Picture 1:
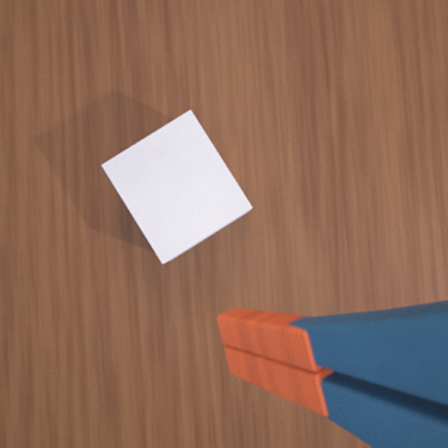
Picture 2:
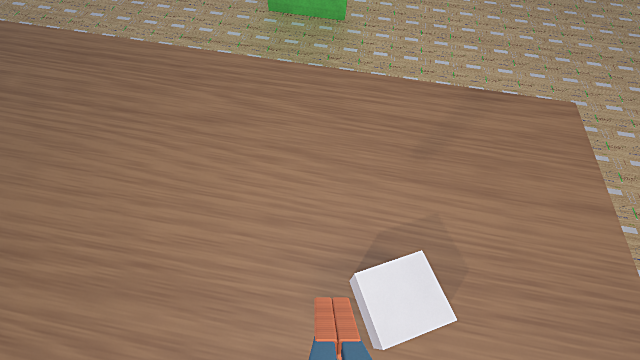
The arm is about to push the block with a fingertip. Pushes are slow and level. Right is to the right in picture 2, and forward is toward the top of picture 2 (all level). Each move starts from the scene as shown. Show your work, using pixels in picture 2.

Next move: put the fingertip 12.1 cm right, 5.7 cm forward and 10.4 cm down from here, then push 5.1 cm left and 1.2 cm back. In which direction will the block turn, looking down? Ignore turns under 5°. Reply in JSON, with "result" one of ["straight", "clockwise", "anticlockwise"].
Center of mass: (398, 298)
Path: (452, 250) to (399, 263)
Looking along the push, its line passes 2.8 cm right of the center of mass.
Pushing on the right turns it counterclockwise.
Answer: {"result": "anticlockwise"}

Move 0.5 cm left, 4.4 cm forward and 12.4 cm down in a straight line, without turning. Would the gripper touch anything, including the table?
Path of the gripper's tip: (331, 305) to (317, 268)
Height above the table: 11.0 cm to -1.4 cm
After 11.5 cm, a finger hits the table at (316, 274).
Answer: Yes

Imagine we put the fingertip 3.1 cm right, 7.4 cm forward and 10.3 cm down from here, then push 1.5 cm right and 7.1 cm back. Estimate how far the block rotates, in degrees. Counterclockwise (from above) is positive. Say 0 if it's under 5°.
Center of mass: (398, 298)
Path: (355, 231) to (378, 313)
Looking along the push, its line passes 1.7 cm right of the center of mass.
Pushing on the right turns it counterclockwise.
Answer: 55

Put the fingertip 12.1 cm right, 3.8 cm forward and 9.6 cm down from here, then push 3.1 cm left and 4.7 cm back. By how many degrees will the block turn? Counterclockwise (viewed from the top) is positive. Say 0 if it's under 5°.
Center of mass: (398, 298)
Path: (462, 268) to (438, 329)
Looking along the push, its line passes 3.7 cm left of the center of mass.
Pushing on the left turns it clockwise.
Answer: -27

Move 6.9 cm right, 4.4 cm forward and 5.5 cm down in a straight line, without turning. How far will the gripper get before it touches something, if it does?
Path of the gripper's tip: (331, 305) to (416, 248)
Height above the table: 11.0 cm to 5.5 cm
Nothing is in the way.
Answer: All the way

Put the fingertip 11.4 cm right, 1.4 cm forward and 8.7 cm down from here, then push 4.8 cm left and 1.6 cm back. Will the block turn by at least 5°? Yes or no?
Center of mass: (398, 298)
Path: (465, 297) to (409, 319)
Looking along the push, its line passes 1.6 cm left of the center of mass.
Pushing on the left turns it clockwise.
Answer: Yes

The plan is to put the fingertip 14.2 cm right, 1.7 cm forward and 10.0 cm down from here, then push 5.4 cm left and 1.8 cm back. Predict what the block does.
Center of mass: (398, 298)
Path: (490, 295) to (431, 318)
Looking along the push, its line passes 2.2 cm left of the center of mass.
Pushing on the left turns it clockwise.
Answer: It slides, and turns clockwise by about 20° (seen from above).

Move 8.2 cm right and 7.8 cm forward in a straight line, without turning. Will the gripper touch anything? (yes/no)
Path of the gripper's tip: (331, 305) to (455, 173)
Height above the table: 11.0 cm to 11.0 cm
Nothing is in the way.
Answer: no
